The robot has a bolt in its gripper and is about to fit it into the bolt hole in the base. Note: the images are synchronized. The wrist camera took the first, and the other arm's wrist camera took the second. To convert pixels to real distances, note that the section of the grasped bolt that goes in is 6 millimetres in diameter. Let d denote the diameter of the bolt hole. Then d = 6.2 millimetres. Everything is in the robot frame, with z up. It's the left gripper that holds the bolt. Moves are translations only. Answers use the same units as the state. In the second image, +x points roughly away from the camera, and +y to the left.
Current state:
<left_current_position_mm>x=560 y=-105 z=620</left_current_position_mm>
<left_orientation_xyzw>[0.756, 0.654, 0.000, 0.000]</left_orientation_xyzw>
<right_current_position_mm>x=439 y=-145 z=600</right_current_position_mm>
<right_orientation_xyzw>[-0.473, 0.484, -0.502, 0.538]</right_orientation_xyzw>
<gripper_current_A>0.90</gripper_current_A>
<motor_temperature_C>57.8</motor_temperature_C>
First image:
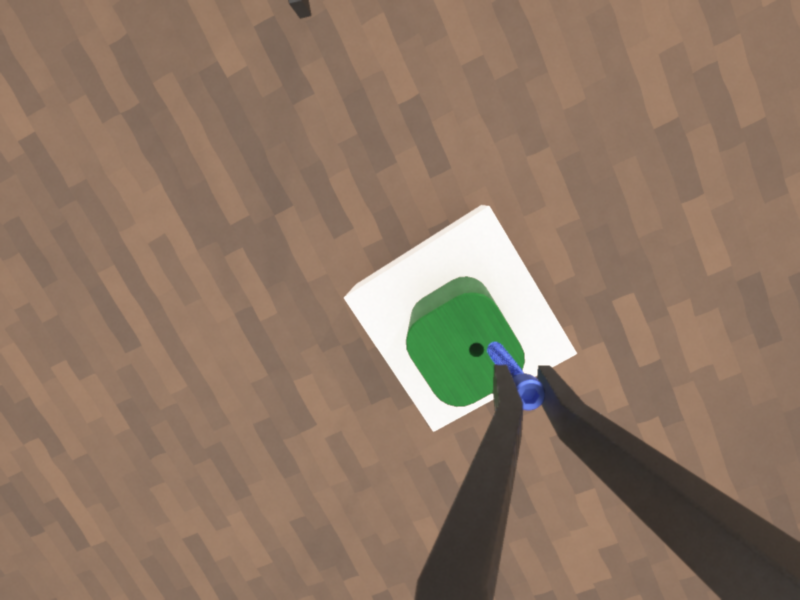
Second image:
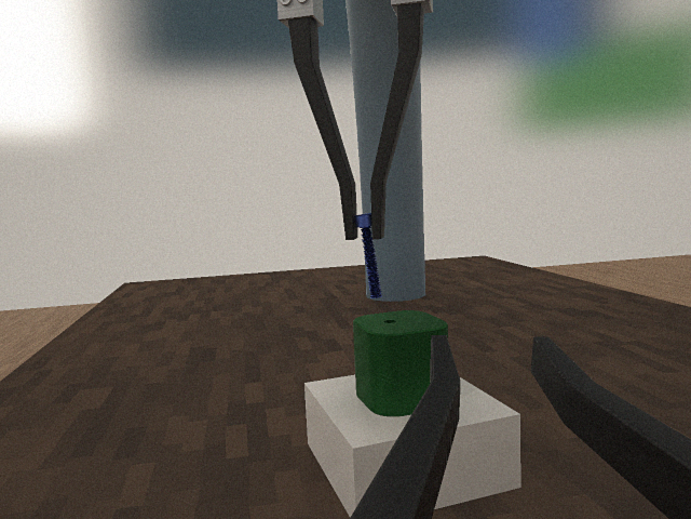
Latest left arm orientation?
[0.756, 0.654, 0.000, 0.000]

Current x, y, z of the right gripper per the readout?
x=439 y=-145 z=600

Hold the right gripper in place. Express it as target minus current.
x=0 y=0 z=0
